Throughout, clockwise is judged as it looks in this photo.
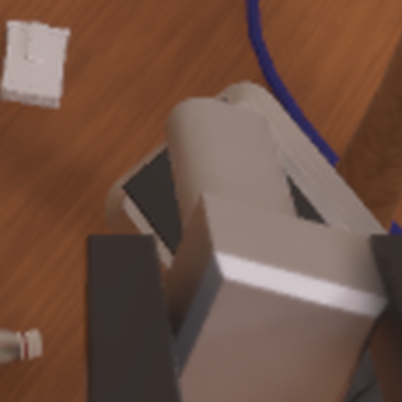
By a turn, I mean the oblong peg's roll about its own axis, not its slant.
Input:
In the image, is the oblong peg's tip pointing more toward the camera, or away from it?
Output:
away
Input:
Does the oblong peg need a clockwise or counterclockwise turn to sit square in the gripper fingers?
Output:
counterclockwise
